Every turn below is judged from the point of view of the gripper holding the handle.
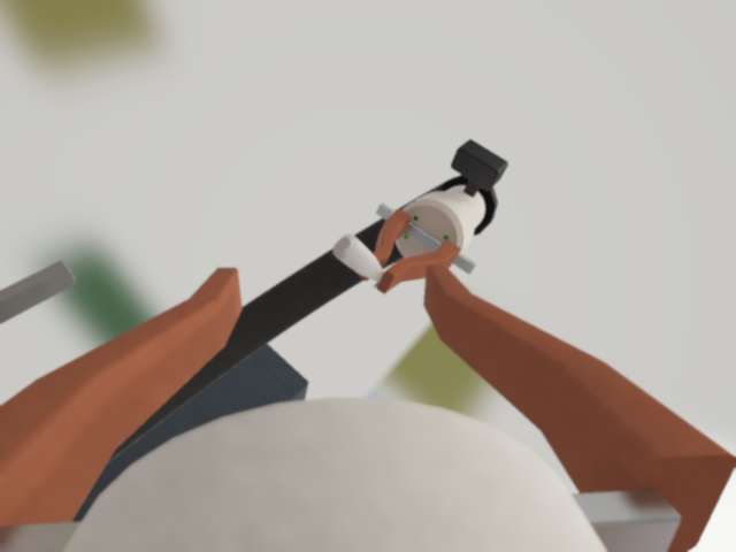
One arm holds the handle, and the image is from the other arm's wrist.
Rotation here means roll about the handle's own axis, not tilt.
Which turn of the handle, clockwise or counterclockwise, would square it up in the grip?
Clockwise
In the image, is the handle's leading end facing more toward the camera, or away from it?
Toward
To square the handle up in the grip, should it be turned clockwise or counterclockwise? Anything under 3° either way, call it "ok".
Clockwise
